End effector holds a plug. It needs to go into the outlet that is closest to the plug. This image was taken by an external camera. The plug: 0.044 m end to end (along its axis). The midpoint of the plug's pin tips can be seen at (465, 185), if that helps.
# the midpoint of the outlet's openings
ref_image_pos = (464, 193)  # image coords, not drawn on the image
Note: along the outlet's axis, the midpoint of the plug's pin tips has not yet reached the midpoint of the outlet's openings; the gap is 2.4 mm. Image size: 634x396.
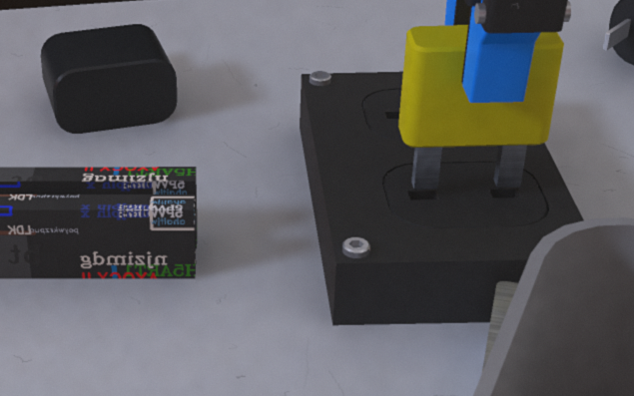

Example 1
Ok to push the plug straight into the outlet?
Yes. It's lined up and straight, so push it straight in.
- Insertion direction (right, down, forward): [0.03, 0.82, 0.57]
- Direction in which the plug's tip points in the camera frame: [0.03, 0.82, 0.58]
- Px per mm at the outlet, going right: 3.8
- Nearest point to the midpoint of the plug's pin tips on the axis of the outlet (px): (465, 185)
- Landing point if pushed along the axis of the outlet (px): (464, 193)
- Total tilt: 0°
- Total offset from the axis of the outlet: 0.1 mm
